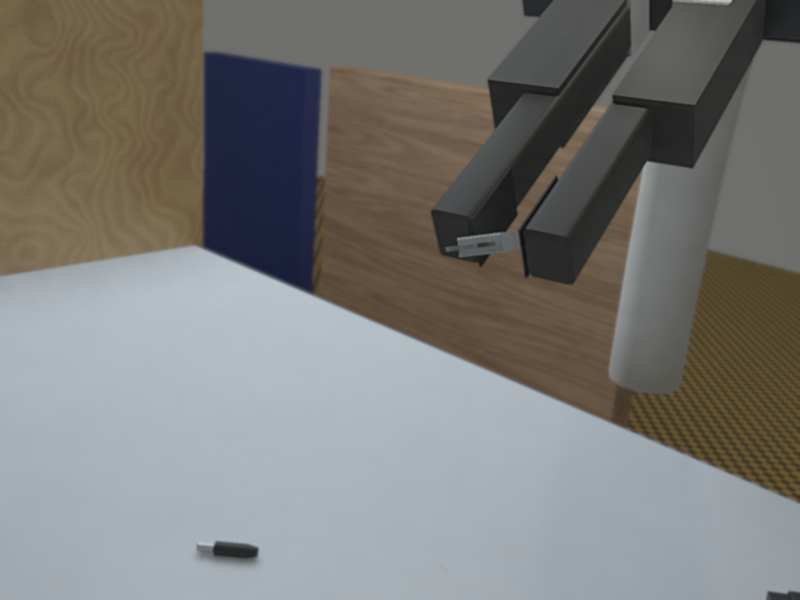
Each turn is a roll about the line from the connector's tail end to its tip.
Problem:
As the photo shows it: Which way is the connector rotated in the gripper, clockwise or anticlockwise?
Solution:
Anticlockwise

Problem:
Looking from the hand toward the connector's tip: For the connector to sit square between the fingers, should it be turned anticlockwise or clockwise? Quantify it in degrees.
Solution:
Anticlockwise, 18 degrees

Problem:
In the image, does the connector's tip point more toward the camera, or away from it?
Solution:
Toward
